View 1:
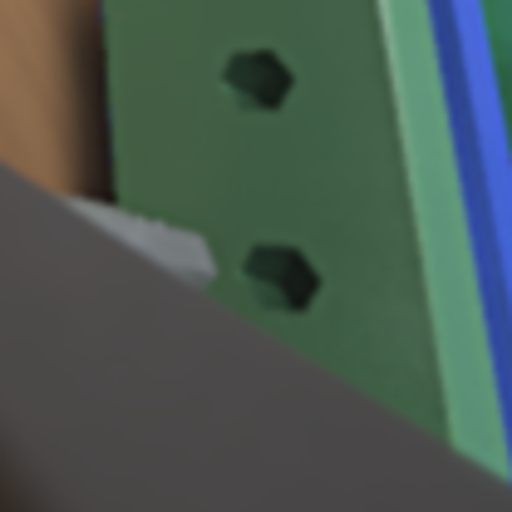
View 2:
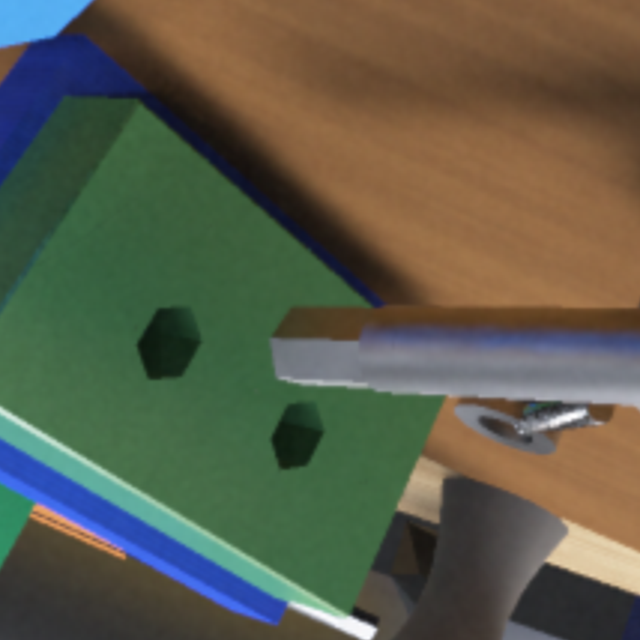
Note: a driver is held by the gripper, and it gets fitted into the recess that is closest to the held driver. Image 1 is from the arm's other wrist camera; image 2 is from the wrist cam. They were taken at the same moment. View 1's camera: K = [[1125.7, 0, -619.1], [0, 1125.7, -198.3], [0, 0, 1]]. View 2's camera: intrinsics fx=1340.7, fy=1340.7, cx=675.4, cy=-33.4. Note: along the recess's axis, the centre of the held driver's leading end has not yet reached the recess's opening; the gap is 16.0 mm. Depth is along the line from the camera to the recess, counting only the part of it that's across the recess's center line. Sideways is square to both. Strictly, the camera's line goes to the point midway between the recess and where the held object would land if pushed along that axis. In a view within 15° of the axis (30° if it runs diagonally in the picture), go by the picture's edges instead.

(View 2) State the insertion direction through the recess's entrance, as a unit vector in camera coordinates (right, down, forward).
[-0.85, 0.03, 0.52]

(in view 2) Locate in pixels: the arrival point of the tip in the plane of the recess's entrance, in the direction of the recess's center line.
[168, 323]

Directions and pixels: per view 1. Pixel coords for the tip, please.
[181, 263]

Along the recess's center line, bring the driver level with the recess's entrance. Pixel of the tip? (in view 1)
[266, 288]

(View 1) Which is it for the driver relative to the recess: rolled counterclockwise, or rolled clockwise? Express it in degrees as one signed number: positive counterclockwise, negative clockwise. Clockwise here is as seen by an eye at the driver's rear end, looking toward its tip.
-13

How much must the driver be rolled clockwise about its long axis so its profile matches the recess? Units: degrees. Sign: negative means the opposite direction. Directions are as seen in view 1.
-13

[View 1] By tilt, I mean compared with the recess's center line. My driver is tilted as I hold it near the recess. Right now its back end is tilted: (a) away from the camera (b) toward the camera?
a

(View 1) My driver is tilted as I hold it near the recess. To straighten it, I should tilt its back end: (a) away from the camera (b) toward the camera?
b

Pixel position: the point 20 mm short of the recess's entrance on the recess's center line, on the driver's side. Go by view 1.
[172, 243]

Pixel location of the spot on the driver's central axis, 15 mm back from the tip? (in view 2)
[436, 349]

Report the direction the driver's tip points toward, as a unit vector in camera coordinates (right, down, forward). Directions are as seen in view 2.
[-0.87, 0.11, 0.47]

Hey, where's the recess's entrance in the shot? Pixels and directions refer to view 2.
[170, 342]

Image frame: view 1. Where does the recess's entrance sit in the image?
[279, 277]

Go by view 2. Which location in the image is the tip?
[294, 345]

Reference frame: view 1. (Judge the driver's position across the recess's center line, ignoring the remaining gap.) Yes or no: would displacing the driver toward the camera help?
Yes

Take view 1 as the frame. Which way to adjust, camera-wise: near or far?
Near.

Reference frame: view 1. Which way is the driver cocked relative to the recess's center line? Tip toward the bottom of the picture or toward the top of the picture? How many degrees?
up, 2 degrees

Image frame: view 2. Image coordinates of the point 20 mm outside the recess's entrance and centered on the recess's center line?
[330, 371]

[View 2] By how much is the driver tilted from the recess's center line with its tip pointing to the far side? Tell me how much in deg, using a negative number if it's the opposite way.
-1
